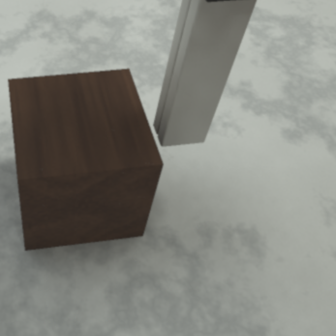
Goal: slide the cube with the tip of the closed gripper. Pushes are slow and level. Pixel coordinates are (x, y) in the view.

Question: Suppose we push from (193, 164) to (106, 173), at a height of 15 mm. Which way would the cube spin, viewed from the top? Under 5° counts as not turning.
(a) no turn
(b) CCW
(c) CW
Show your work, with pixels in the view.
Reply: In the view, it goes mostly left.
The center of mass is at (77, 159). Projected to the push's height, it's at (76, 175).
The push's line passes through the center of mass.
Pushing left, through the center of mass, slides it with almost no turn.
Answer: a
